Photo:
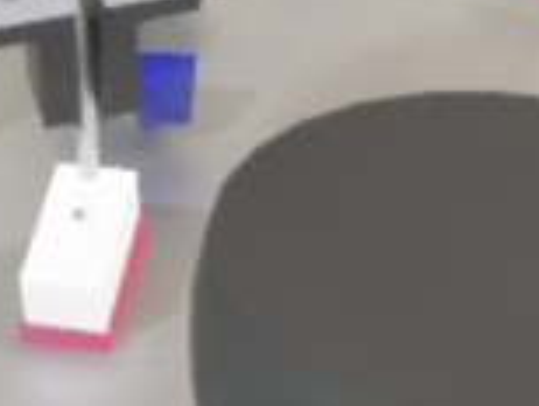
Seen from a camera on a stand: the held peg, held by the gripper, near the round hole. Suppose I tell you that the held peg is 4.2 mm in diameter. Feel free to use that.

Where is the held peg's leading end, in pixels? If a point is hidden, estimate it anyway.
(88,175)

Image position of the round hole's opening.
(80,212)

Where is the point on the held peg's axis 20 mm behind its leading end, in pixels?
(83,102)

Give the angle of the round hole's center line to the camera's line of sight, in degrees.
46

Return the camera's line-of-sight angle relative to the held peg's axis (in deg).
47

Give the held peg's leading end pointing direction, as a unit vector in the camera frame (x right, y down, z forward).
[0.08, 0.74, 0.66]

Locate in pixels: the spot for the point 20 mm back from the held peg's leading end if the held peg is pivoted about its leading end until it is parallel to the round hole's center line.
(83,102)

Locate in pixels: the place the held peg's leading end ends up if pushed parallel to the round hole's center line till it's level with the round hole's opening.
(92,221)

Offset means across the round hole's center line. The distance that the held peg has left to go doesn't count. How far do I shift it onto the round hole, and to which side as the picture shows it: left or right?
2.3 mm to the left

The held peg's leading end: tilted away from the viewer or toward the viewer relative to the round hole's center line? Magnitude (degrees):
0 degrees
